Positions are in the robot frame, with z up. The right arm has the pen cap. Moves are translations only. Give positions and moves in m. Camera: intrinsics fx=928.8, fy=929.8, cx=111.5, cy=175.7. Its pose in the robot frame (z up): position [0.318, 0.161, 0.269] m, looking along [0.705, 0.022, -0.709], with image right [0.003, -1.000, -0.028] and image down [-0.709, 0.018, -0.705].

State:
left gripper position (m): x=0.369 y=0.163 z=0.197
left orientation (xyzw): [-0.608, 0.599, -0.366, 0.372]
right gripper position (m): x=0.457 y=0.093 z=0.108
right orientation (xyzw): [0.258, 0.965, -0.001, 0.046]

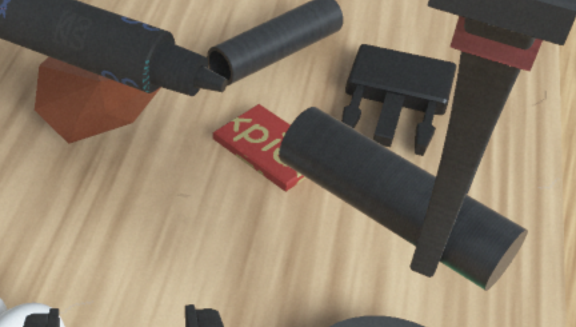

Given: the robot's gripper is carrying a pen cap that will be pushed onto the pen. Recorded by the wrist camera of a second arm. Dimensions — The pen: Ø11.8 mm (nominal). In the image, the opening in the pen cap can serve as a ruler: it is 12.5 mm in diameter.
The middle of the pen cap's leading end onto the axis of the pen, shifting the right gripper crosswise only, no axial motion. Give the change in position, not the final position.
x=0.003 y=-0.002 z=0.004

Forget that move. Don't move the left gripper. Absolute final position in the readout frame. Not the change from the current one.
x=0.369 y=0.163 z=0.197
